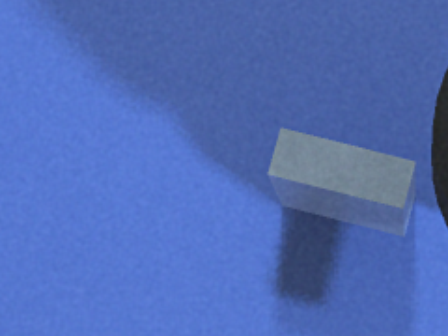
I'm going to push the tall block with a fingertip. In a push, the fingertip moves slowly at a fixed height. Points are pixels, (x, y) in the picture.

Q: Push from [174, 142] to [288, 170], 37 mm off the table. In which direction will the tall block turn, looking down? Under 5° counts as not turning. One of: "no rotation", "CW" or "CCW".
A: no rotation
